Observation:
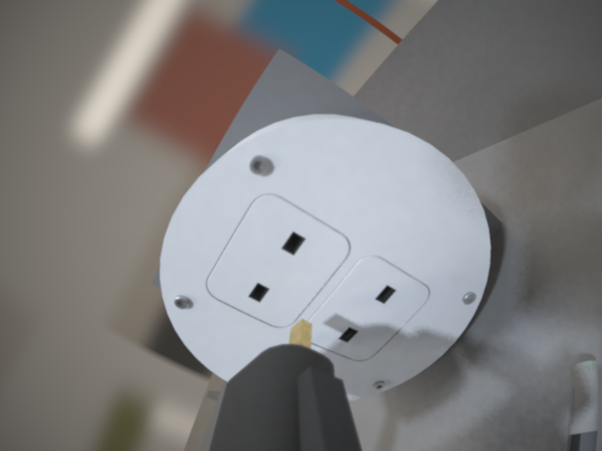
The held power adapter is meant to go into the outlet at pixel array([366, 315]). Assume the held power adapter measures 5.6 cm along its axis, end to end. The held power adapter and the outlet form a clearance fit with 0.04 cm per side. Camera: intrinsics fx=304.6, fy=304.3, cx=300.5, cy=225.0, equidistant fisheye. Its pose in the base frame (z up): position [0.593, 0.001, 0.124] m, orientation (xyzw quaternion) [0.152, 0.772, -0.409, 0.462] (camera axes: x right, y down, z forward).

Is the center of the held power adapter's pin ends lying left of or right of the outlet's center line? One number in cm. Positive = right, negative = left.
-3.1
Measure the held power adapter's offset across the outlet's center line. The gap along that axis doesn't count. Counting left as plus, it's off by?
31 mm
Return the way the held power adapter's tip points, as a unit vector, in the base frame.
[0.21, -0.98, -0.04]
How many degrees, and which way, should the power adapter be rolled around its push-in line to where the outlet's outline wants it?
3° counterclockwise.
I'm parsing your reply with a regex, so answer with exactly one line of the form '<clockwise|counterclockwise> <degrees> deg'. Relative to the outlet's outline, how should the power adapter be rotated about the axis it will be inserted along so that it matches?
counterclockwise 3 deg
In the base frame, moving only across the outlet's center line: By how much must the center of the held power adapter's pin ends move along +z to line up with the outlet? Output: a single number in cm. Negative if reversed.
-2.4
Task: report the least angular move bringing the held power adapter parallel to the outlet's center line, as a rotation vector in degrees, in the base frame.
[-2, -1, 7]
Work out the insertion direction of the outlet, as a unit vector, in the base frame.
[0.33, -0.95, 0.00]
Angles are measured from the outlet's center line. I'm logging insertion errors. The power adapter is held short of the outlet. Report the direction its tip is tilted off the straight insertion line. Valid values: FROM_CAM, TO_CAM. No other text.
TO_CAM
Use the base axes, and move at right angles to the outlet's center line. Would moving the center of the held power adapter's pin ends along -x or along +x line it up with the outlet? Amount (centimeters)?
1.8 cm -x
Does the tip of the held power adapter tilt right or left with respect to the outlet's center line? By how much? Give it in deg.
6° right
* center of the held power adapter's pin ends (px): [282, 342]
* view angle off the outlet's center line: 42°
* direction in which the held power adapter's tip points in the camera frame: [0.06, -0.45, 0.89]
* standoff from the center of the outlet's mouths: 0.9 cm
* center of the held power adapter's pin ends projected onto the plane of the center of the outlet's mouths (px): [282, 325]
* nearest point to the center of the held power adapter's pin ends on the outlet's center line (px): [371, 331]
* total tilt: 7°
